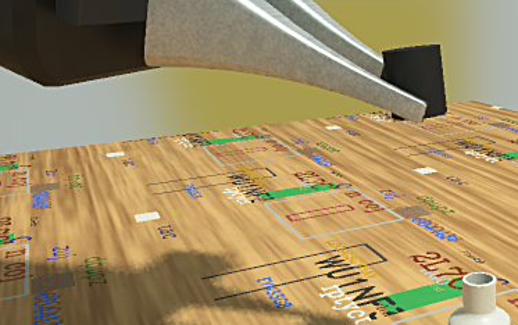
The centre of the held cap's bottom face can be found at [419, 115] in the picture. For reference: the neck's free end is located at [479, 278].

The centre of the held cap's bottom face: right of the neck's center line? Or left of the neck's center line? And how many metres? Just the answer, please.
Left, 0.0167 m
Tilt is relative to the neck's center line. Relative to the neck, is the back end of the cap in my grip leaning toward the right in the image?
No
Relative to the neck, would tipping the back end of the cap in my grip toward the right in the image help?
Yes
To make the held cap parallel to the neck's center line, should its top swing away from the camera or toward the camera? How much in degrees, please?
Toward, 2°
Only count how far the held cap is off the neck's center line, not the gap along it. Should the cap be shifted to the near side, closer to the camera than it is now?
Yes
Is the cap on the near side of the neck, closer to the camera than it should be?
No
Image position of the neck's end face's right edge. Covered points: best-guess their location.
[496, 278]
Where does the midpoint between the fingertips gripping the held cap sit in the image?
[432, 107]
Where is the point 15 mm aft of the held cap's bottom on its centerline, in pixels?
[412, 58]
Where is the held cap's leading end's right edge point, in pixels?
[447, 111]
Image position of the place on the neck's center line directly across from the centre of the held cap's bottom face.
[479, 128]
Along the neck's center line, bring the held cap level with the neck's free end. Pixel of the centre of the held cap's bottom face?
[426, 254]
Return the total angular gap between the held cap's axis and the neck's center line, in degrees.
5°
